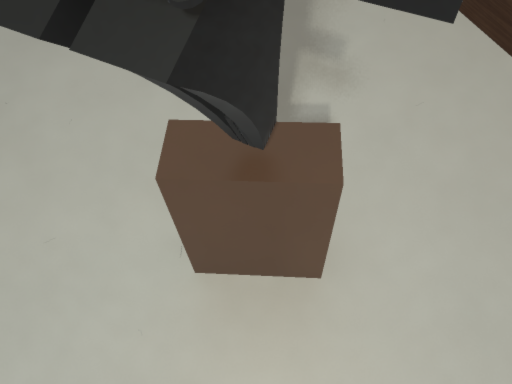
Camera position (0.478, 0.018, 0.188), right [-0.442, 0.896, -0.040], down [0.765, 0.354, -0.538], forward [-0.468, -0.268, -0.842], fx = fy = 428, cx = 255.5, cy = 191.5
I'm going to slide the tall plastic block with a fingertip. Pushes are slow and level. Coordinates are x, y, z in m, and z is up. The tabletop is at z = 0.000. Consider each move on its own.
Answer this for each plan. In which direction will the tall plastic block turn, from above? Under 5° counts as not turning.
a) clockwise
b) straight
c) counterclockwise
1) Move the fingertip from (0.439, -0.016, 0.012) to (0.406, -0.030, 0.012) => a
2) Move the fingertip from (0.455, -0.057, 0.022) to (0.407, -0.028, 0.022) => a
